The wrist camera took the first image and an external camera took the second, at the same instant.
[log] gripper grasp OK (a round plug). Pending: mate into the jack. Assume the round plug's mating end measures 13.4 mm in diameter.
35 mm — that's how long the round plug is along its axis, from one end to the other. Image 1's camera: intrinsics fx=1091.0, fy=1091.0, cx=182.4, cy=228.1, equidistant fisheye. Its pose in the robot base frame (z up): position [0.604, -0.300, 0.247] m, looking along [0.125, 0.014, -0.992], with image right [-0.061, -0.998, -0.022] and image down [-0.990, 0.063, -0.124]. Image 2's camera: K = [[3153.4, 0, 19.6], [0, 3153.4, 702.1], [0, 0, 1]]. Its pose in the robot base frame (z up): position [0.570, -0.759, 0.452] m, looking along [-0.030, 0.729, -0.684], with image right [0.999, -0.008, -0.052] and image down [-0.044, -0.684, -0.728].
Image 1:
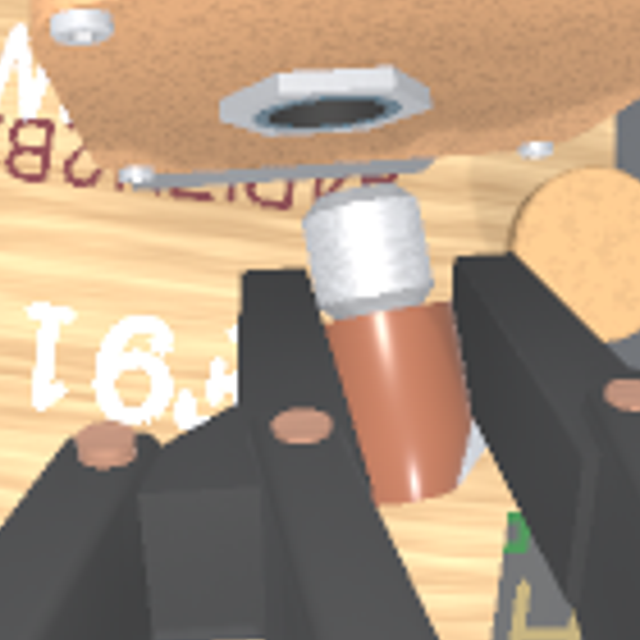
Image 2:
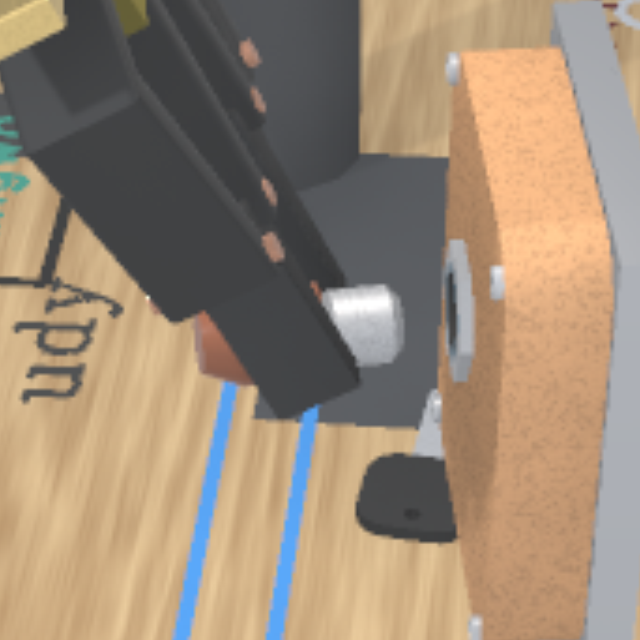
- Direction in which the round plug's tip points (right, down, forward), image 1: [-0.17, -0.98, 0.14]
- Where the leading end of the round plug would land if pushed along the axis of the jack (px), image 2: [453, 319]
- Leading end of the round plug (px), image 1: [356, 193]
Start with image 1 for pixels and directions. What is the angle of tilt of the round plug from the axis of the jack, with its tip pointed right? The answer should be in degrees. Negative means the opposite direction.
-6
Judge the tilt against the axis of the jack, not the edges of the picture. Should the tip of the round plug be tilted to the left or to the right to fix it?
The tip should be tilted to the right.
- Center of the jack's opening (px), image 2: [451, 311]
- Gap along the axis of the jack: 9.4 mm
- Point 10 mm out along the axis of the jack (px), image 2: [393, 314]
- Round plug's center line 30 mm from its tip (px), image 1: [403, 454]
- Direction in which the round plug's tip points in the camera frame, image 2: [0.99, -0.11, 0.06]
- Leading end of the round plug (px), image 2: [398, 322]
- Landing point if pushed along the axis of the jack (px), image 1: [348, 112]
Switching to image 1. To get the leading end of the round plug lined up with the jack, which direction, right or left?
Left
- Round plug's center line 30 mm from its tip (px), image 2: [226, 339]
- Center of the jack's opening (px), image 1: [327, 113]
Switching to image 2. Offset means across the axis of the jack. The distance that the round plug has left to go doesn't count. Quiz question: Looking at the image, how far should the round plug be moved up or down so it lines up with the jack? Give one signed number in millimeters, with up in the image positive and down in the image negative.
+1.5 mm
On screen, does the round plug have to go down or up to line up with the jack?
Up
